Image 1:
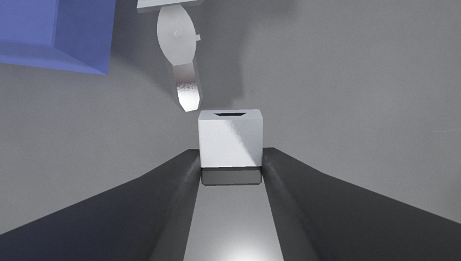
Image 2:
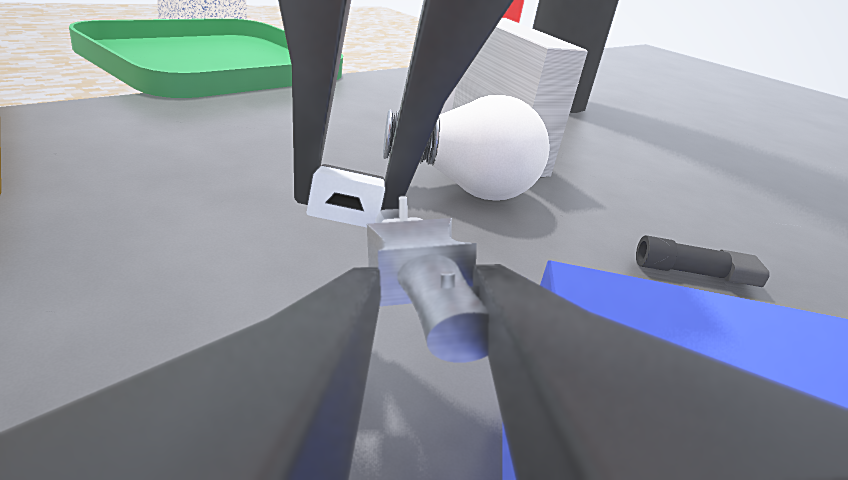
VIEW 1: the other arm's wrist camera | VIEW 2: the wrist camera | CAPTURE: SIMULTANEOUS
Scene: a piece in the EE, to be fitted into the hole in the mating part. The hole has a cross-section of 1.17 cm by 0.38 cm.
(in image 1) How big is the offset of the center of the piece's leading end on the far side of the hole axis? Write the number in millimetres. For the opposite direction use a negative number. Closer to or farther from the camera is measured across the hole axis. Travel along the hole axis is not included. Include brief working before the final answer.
Leading end at [191, 110], hole at [230, 114]
Gap along the axis ≈ 1.7 mm
Pushed straight in, it lands at [191, 115]
Its miss has a component of 0.8 px further from the camera
Scale that way ≈ 0.76 px/mm
Offset = 0.8 / 0.76 = 1.1 mm
=> 1.1

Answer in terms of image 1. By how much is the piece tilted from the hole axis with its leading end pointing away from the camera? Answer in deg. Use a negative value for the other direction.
-2

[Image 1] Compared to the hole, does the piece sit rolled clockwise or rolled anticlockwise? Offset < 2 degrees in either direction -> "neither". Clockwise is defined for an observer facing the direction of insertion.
Anticlockwise
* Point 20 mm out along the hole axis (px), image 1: [229, 53]
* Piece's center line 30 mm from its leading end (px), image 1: [172, 15]
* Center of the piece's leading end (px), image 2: [389, 212]
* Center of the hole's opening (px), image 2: [345, 201]
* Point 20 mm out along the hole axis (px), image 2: [341, 214]
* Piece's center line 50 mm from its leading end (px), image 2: [425, 269]
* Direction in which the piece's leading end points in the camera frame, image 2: [-0.20, -0.28, 0.94]
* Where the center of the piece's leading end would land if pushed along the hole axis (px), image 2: [389, 210]

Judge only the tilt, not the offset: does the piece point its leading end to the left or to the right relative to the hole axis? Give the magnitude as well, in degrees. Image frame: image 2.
Left, 7 degrees
